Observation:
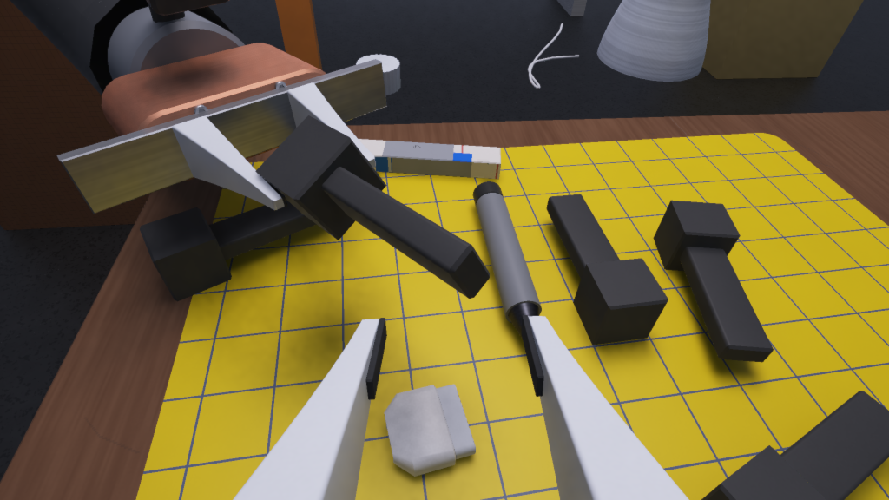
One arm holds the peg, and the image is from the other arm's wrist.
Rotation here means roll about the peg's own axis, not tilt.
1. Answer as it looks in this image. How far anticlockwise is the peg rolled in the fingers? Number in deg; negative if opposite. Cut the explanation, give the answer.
26.3
